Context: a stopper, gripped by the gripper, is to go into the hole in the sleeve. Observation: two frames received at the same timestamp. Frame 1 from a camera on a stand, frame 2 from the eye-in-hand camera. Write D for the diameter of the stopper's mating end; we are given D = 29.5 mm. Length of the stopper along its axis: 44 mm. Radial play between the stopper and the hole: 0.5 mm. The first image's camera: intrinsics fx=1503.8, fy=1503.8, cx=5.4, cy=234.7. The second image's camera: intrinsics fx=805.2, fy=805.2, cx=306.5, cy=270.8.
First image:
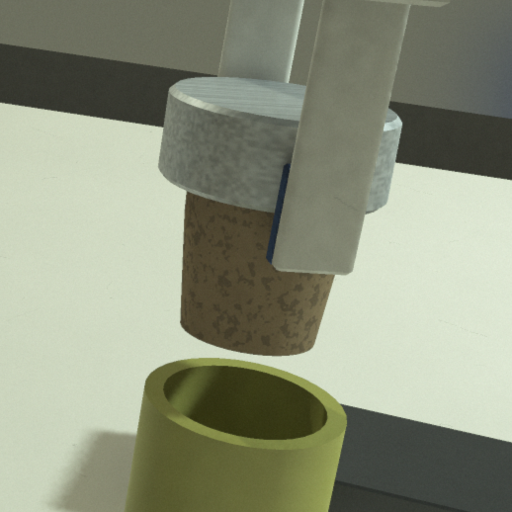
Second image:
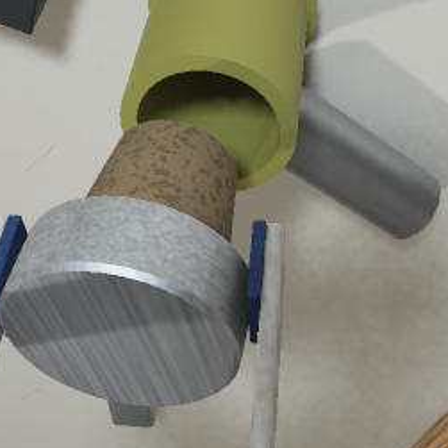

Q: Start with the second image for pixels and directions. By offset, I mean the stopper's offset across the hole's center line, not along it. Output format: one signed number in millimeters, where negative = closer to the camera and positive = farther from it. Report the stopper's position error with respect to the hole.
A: 1.5
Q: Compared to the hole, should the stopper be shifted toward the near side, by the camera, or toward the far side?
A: Toward the near side, 1.5 mm.
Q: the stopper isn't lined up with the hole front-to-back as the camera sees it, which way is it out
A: back, away from the camera
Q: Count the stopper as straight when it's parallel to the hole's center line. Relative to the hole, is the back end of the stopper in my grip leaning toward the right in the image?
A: No
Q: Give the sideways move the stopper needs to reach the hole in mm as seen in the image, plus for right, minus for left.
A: +4.9 mm
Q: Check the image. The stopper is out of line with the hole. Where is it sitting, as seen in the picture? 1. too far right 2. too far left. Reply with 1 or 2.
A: 2
